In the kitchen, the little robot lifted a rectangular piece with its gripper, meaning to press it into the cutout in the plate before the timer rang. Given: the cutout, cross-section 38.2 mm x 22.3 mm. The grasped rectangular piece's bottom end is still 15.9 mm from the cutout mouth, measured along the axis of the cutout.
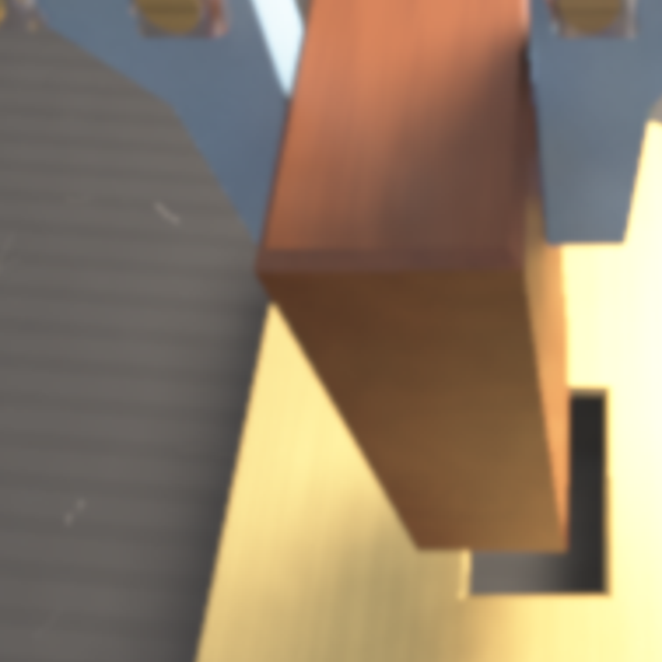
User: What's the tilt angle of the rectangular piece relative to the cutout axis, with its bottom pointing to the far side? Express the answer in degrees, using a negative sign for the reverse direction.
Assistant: 2
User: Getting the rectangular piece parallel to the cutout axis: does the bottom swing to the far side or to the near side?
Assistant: near side
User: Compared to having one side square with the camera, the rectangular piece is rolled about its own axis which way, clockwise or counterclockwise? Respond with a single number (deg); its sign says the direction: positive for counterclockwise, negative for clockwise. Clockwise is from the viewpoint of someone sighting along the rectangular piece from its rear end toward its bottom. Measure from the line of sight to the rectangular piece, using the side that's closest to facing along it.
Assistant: -16
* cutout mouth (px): [539, 486]
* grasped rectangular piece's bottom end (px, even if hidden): [498, 440]
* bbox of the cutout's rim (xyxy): [465, 390, 606, 593]
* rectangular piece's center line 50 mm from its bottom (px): [439, 208]
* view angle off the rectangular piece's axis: 28 degrees
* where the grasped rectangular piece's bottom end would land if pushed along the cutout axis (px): [509, 487]
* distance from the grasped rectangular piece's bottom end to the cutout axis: 5.2 mm
